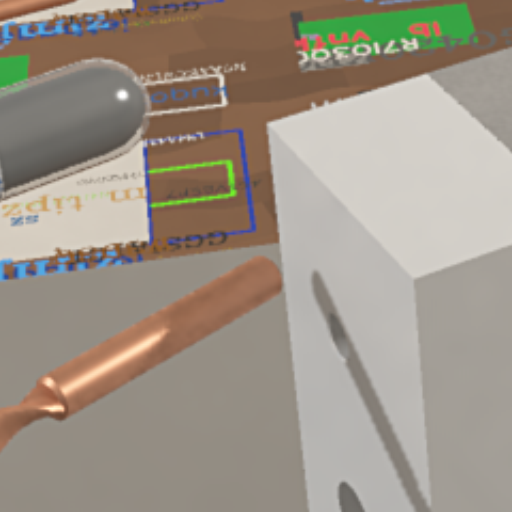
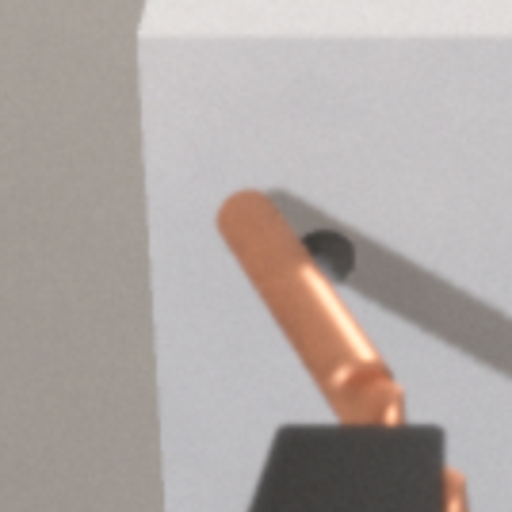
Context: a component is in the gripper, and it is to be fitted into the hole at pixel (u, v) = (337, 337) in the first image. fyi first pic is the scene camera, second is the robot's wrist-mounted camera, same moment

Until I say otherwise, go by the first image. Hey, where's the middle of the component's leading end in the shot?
(269, 274)

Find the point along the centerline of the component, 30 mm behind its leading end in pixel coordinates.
(34, 409)

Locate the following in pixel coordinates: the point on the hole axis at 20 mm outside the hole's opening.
(151, 404)

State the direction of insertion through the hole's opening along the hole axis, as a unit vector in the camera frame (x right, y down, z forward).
[0.84, -0.26, 0.48]

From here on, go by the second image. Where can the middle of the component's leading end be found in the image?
(244, 215)

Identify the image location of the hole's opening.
(324, 259)

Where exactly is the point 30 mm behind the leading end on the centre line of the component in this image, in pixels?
(371, 405)

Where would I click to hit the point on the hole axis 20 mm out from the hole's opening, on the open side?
(309, 402)

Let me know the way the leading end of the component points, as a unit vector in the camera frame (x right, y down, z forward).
[-0.35, -0.34, 0.87]

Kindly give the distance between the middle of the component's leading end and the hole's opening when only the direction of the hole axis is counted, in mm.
4 mm

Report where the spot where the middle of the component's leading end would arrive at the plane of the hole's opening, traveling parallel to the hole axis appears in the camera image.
(249, 186)

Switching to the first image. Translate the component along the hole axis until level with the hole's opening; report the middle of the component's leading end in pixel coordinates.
(309, 260)

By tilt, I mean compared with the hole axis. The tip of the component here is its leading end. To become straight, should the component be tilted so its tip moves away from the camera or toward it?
It should be tilted so its tip moves toward the camera.

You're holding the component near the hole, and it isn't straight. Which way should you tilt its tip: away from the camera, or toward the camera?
toward

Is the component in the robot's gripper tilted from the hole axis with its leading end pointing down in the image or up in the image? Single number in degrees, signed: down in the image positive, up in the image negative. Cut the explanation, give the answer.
-9

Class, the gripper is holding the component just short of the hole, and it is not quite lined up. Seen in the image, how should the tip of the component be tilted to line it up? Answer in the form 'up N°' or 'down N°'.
down 9°

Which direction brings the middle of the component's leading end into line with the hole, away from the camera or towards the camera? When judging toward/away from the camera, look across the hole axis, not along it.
towards

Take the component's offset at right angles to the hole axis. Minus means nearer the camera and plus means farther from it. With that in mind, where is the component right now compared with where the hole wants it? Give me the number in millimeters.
+1 mm
